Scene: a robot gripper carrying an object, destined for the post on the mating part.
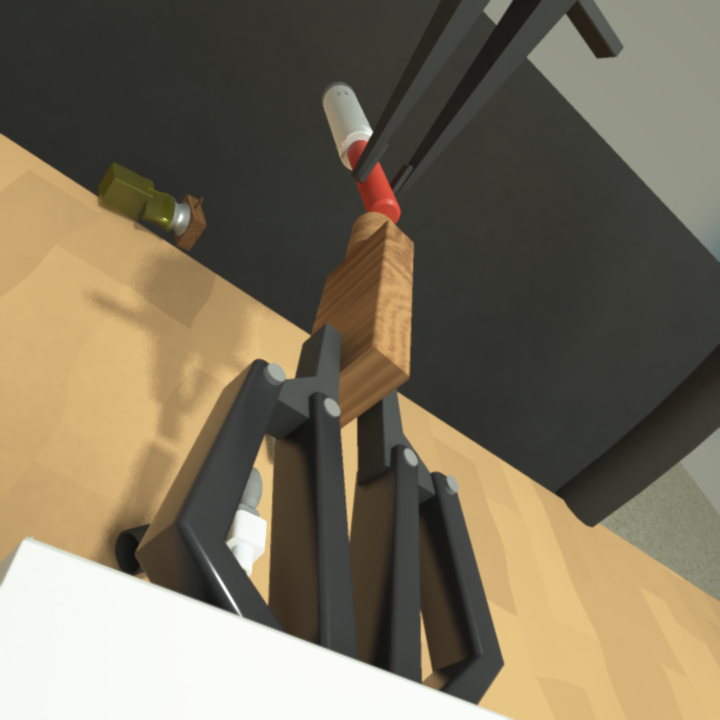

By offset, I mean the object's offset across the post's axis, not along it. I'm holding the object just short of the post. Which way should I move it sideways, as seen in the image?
Right.

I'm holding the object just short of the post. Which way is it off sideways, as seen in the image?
Left.

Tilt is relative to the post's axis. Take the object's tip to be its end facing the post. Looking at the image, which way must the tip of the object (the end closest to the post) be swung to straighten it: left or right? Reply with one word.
left

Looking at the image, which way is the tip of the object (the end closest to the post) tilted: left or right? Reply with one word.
right

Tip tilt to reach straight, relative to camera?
9° toward the camera.

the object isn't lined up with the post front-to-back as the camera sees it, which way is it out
back, away from the camera

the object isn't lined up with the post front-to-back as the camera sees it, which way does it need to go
forward, toward the camera
